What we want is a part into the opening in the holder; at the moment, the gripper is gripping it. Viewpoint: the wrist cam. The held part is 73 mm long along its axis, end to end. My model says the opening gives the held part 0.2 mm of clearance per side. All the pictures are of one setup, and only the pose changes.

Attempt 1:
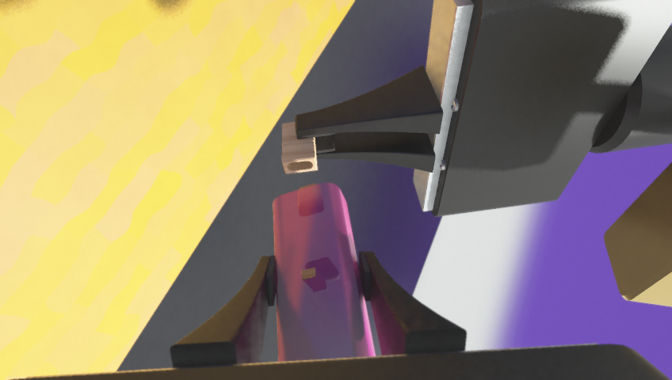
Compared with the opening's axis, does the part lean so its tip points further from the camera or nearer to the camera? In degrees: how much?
0°

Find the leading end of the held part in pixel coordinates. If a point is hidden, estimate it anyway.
[308, 187]

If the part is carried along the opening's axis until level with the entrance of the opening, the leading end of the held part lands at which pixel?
[307, 169]

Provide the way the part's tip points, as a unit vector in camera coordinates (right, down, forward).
[-0.13, -0.78, 0.61]

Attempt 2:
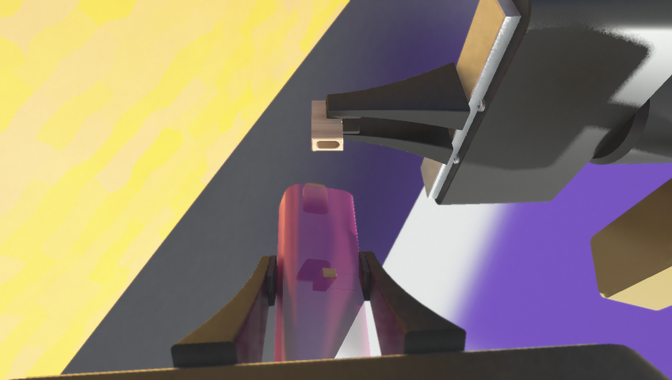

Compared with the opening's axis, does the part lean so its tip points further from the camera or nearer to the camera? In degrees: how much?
3° further

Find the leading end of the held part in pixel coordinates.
[315, 186]

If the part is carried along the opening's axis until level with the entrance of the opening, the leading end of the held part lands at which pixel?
[315, 145]

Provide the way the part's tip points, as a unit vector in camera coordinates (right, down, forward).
[-0.06, -0.80, 0.59]

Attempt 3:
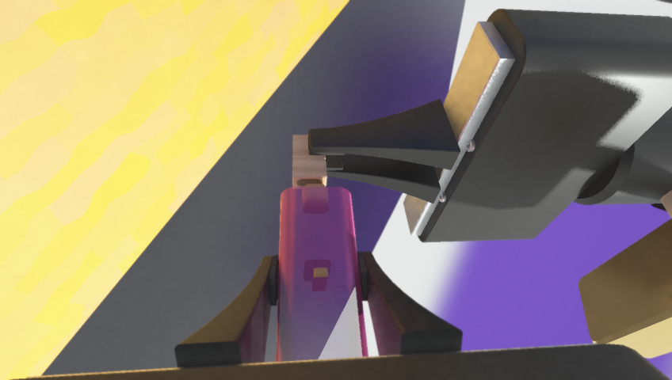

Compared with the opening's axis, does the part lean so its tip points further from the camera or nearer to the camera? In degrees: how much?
0°

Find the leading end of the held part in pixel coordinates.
[314, 186]

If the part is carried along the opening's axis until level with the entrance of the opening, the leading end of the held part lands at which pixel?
[314, 183]

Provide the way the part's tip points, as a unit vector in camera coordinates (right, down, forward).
[-0.06, -0.80, 0.59]

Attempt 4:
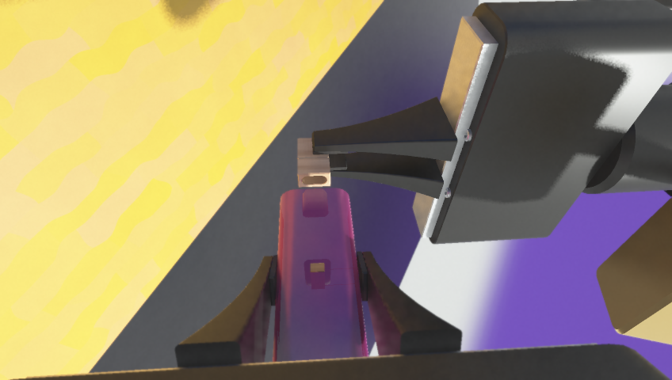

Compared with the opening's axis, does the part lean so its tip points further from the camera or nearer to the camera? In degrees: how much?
0°

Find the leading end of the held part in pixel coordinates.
[314, 191]

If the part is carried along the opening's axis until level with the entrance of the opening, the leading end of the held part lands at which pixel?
[314, 180]

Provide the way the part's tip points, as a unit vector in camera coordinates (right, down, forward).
[-0.06, -0.74, 0.68]

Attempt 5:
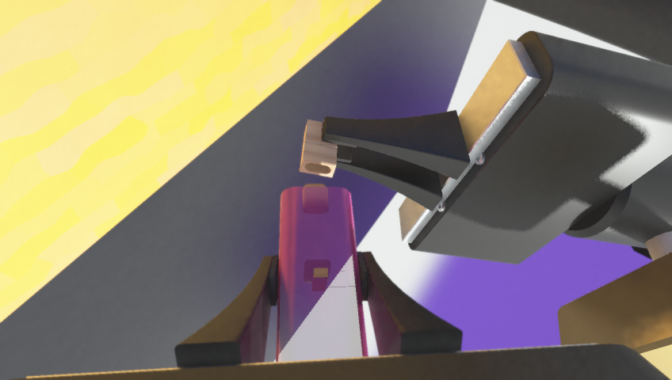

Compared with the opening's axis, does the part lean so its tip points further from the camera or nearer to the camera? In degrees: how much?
1° nearer

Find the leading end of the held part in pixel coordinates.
[314, 186]

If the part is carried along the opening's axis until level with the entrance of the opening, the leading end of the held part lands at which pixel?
[315, 175]

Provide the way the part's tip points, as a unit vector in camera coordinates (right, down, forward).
[-0.06, -0.80, 0.59]

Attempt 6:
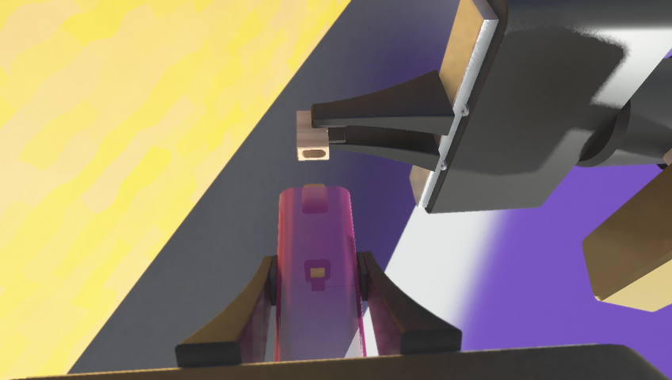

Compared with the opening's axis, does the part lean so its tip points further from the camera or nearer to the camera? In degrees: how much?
0°

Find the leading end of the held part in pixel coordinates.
[314, 186]

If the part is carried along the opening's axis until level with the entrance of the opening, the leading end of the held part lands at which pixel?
[313, 153]

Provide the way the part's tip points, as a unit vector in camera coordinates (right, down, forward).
[-0.06, -0.80, 0.59]
